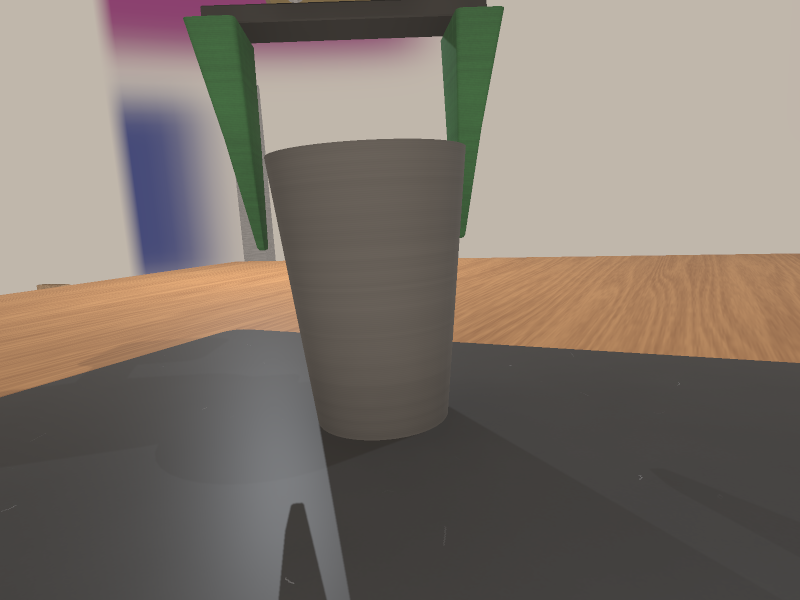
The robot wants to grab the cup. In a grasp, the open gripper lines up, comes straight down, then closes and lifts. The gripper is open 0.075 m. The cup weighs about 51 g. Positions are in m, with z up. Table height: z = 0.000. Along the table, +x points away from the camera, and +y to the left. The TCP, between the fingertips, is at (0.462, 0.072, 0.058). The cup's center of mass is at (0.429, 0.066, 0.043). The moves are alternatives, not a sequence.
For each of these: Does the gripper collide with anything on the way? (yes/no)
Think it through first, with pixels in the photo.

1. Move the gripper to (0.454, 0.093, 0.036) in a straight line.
Path of the gripper's tip: (362, 243) to (308, 305)
Height above the table: 0.058 m to 0.036 m
After 0.013 m, a finger hits the cup at (436, 155).
Answer: yes

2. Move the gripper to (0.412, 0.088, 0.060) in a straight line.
Path of the gripper's tip: (362, 243) to (297, 251)
Height above the table: 0.058 m to 0.060 m
After 0.013 m, a finger hits the cup at (450, 152).
Answer: yes

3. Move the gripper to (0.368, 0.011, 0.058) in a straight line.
Path of the gripper's tip: (362, 243) to (607, 250)
Height above the table: 0.058 m to 0.058 m
After 0.019 m, a finger hits the cup at (271, 160).
Answer: yes
